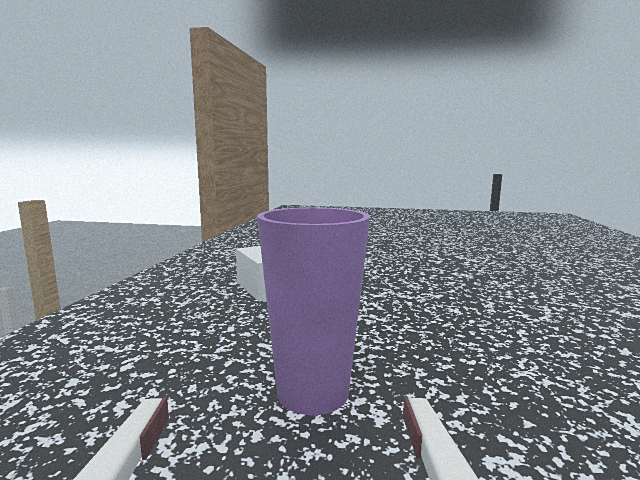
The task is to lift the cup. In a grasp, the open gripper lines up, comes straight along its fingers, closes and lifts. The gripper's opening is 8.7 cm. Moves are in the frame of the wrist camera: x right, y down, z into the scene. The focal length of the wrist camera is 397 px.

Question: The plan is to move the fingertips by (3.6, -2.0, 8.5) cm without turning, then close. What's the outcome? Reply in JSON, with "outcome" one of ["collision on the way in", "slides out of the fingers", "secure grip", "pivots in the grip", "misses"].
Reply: {"outcome": "collision on the way in"}
